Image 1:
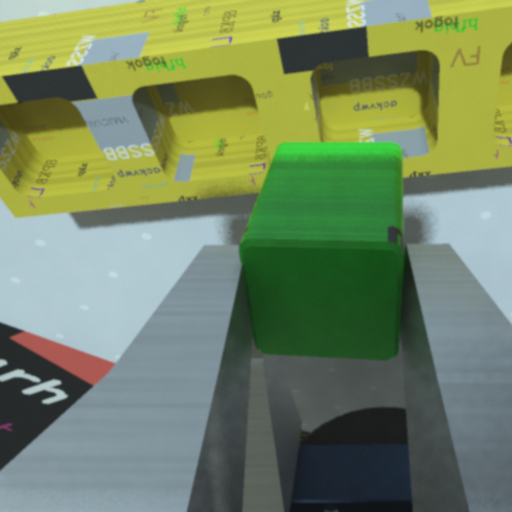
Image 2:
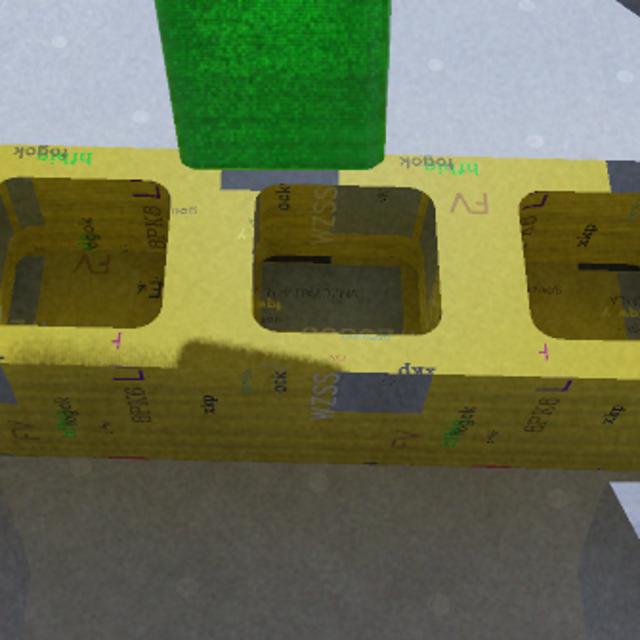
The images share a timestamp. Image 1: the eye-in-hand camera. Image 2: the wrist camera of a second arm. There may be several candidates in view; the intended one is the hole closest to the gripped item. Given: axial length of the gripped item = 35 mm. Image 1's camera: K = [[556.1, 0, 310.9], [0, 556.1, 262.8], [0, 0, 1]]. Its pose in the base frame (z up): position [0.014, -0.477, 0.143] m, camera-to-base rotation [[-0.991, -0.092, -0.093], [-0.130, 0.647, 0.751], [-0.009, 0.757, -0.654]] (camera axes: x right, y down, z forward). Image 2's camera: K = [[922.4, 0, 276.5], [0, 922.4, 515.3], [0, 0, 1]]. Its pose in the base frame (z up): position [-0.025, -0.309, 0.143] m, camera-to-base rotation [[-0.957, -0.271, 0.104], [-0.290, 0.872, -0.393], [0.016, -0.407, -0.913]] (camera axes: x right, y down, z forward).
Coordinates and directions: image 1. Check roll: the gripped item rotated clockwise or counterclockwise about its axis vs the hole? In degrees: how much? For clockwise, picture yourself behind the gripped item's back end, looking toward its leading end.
clockwise, 4 degrees

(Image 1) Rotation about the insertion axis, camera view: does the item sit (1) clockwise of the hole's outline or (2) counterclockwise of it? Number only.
1

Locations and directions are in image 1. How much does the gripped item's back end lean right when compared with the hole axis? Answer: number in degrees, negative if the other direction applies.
-5

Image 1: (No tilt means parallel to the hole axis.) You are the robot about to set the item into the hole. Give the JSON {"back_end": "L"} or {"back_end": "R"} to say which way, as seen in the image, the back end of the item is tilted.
{"back_end": "L"}

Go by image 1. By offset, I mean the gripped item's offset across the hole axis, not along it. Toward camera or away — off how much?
0.6 mm away from the camera.

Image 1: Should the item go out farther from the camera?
No

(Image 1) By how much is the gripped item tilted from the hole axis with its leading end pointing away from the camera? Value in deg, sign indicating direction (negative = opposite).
12

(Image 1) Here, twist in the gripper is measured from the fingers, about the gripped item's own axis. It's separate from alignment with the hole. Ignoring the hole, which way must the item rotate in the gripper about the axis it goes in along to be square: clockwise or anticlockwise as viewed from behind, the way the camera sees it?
clockwise

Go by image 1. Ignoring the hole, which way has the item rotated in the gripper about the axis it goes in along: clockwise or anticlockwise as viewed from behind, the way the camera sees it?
anticlockwise
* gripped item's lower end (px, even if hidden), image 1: (339, 195)
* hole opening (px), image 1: (376, 112)
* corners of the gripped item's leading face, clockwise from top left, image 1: (279, 143), (398, 144), (394, 242), (289, 240)
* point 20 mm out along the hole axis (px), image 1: (383, 166)
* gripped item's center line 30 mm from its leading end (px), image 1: (325, 288)
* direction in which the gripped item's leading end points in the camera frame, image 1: [0.12, -0.61, 0.78]
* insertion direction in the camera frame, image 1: [0.01, -0.76, 0.65]
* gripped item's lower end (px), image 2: (289, 116)
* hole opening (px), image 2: (345, 256)
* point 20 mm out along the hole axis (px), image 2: (358, 158)
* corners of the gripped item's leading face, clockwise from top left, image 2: (212, 70), (383, 68), (377, 170), (185, 170)
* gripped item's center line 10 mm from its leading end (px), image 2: (284, 38)
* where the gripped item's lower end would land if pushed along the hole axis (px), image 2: (284, 257)
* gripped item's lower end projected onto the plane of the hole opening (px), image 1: (337, 118)

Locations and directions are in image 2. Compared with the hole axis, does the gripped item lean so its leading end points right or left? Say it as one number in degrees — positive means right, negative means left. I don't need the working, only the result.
6

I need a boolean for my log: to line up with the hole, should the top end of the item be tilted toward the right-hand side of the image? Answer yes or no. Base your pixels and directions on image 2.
yes
